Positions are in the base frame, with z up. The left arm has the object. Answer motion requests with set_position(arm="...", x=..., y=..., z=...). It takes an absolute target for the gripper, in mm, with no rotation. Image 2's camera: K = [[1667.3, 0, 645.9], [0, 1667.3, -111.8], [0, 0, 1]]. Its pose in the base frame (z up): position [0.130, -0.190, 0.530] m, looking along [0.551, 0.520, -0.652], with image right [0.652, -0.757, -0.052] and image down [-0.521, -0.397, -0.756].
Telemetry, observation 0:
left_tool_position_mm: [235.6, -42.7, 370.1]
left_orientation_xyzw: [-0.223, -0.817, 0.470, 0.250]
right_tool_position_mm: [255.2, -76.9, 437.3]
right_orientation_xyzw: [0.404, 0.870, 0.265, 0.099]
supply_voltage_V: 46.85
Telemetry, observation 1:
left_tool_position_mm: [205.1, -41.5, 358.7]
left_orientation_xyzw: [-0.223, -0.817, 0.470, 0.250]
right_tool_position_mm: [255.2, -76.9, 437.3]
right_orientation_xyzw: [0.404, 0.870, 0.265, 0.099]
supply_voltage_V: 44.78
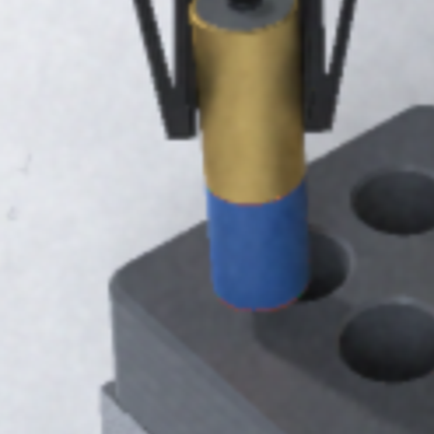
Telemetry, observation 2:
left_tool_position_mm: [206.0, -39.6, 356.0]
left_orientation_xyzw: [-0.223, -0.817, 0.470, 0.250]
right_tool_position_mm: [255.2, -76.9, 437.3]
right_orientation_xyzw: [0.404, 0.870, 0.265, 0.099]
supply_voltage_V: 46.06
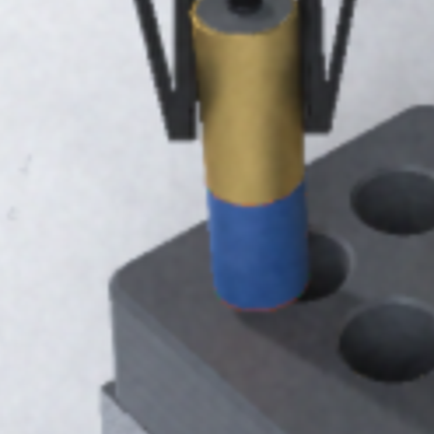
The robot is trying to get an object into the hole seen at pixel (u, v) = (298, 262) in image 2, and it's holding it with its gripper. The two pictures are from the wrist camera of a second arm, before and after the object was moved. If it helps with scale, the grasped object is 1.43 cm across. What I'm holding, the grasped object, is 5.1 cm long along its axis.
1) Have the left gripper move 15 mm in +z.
set_position(arm="left", x=206.0, y=-39.6, z=371.0)
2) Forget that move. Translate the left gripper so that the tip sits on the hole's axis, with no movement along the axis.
set_position(arm="left", x=213.5, y=-38.7, z=354.1)
